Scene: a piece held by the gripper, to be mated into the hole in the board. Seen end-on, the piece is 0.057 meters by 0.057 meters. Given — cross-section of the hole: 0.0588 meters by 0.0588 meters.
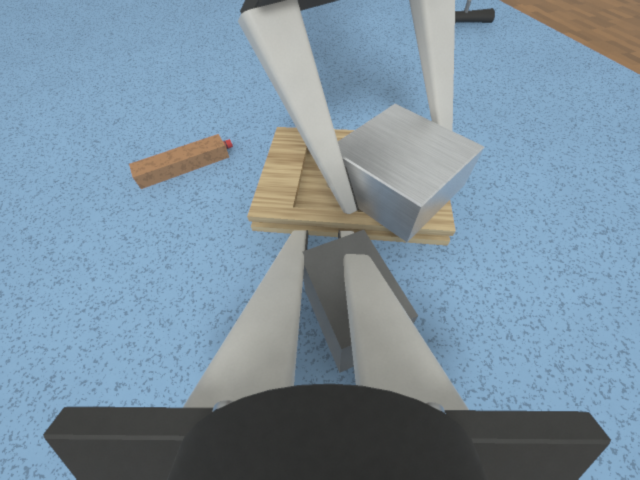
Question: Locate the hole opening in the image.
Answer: (347, 174)
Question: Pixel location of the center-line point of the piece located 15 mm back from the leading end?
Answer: (400, 166)
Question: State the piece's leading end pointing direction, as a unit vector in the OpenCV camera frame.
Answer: [0.01, 0.57, 0.82]
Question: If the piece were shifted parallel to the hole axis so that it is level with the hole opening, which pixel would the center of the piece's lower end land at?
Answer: (394, 188)
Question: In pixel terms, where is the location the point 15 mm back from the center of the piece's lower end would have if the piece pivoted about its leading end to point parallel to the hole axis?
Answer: (399, 166)
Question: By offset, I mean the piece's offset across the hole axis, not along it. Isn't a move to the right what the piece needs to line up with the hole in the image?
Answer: No
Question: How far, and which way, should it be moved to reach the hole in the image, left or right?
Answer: 29.0 mm left
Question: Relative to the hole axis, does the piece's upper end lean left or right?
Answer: right
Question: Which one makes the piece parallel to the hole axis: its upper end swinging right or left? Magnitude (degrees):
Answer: 1.6° left
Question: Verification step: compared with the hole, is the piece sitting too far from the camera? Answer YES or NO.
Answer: NO
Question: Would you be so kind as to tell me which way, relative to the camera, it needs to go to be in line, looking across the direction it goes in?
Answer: Away from the camera
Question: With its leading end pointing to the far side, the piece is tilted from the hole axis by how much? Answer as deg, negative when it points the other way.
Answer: 0.0
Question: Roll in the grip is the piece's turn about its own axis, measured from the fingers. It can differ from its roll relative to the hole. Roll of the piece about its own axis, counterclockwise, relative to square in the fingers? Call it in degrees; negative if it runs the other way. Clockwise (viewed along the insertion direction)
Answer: 13.5
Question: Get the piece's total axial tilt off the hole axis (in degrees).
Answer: 1.6
